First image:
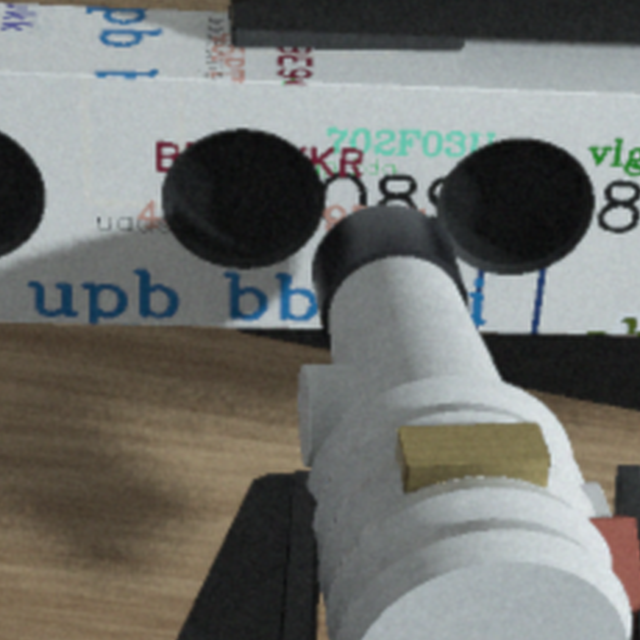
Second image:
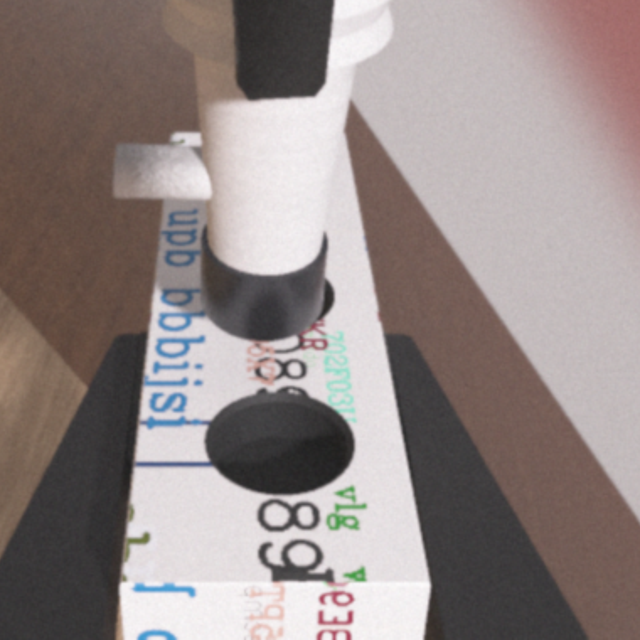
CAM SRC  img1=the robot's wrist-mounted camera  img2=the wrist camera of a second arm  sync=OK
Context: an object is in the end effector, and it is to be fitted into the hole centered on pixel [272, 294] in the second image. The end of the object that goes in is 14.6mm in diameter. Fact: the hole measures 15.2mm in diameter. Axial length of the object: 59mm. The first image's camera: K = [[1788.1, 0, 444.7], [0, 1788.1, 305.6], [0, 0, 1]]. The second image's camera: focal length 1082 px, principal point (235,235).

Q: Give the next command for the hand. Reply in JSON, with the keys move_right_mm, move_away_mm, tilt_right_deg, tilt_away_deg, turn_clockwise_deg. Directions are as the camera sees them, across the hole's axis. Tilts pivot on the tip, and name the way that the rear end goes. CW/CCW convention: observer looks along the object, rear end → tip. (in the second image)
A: {"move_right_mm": 1.4, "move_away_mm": 14.1, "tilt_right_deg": -2, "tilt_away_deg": 4, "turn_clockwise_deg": 0}
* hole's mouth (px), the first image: (243,200)
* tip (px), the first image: (382,263)
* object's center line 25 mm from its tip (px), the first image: (420,407)
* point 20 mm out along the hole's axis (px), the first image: (241,308)
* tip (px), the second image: (261,302)
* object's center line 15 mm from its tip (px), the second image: (267,198)
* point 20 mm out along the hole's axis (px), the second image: (275,162)
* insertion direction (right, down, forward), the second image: [0.00, 0.85, 0.53]
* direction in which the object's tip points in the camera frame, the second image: [-0.03, 0.80, 0.59]
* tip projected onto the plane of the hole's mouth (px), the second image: (260,359)
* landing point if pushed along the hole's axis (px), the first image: (377,220)

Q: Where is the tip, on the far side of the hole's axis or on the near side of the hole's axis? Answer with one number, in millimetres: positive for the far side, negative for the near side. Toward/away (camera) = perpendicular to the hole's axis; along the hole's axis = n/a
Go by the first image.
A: 3.0

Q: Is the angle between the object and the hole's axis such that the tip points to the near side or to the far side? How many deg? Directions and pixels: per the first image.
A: 1 degree to the far side

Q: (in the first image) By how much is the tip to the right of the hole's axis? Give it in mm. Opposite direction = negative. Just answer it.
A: 13.9

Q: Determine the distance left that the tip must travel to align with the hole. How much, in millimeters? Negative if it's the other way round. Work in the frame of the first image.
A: 13.9
